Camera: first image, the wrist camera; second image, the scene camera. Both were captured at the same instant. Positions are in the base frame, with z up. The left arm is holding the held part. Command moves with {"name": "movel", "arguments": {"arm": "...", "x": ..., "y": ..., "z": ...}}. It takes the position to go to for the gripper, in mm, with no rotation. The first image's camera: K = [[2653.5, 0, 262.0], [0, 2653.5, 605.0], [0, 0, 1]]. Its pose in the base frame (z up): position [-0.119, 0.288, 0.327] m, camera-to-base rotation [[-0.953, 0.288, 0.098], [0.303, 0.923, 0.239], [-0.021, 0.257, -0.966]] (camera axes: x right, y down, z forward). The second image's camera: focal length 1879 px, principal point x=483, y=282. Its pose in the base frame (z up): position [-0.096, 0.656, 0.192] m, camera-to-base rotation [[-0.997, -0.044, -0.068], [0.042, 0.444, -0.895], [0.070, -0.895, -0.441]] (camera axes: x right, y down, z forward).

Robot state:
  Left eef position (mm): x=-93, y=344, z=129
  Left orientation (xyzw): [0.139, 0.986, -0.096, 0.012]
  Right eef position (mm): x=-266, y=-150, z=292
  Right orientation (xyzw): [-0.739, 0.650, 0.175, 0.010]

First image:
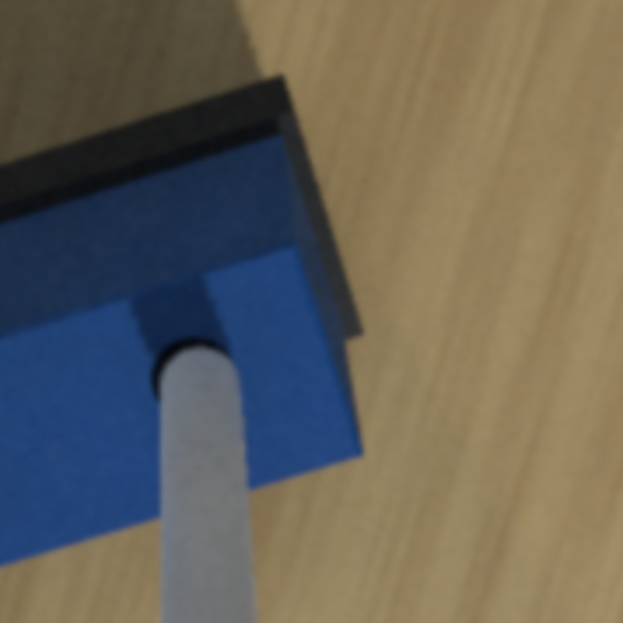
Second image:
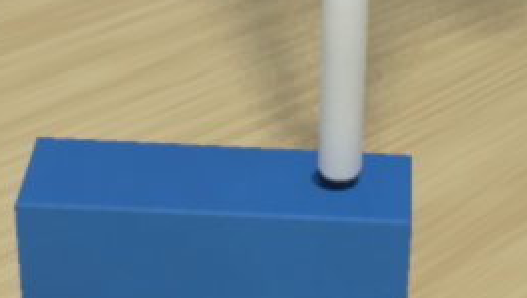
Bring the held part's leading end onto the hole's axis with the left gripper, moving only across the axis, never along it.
{"name": "movel", "arguments": {"arm": "left", "x": -92, "y": 344, "z": 129}}
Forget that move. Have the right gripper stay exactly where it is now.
{"name": "movel", "arguments": {"arm": "right", "x": -266, "y": -150, "z": 292}}
